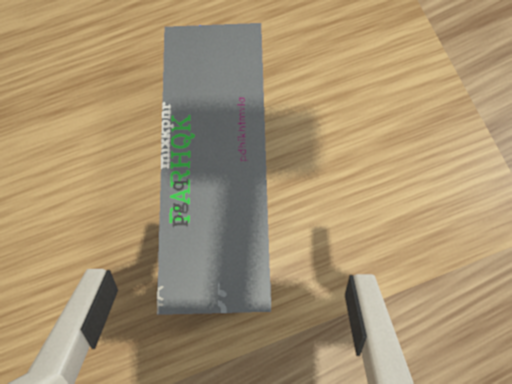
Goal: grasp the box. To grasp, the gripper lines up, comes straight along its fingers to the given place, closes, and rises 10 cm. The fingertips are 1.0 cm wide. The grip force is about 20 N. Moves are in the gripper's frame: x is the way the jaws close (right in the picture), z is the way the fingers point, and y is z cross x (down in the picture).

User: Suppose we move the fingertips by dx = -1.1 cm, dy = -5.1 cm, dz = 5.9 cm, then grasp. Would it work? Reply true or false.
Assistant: false
